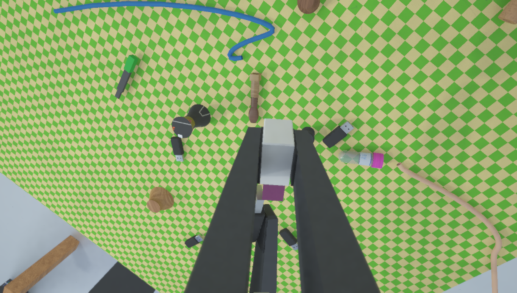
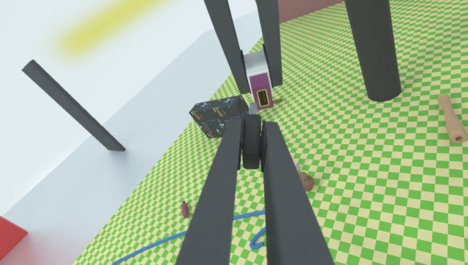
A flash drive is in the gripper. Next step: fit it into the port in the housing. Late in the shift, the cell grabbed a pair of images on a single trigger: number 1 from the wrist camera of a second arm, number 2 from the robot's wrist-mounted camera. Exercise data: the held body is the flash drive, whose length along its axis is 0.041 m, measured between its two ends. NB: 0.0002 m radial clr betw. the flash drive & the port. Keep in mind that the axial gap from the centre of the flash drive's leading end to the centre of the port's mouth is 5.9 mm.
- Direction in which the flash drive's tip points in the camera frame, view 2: [0.08, -0.75, 0.65]
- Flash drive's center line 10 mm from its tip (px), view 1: x=256, y=203
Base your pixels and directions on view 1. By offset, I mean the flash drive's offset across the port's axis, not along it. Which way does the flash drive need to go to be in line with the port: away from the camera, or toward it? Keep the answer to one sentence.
It needs to go toward the camera.
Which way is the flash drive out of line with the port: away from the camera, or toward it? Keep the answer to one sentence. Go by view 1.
It is out of line away from the camera.
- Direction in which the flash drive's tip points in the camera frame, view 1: [0.17, -0.78, -0.60]
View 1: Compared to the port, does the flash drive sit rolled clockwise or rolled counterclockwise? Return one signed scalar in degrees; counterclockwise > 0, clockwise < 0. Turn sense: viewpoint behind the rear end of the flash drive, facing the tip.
-11
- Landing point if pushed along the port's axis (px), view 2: x=252, y=103
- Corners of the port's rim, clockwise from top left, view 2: x=257, y=91, x=265, y=89, x=268, y=104, x=261, y=106
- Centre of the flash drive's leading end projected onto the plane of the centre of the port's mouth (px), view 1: x=259, y=184
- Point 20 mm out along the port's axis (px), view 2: x=267, y=120
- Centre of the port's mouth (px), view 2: x=263, y=98
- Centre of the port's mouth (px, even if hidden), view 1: x=272, y=188
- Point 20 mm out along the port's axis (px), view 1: x=270, y=211
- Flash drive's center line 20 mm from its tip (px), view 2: x=252, y=132
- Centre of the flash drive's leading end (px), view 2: x=253, y=109
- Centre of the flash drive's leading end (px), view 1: x=259, y=192
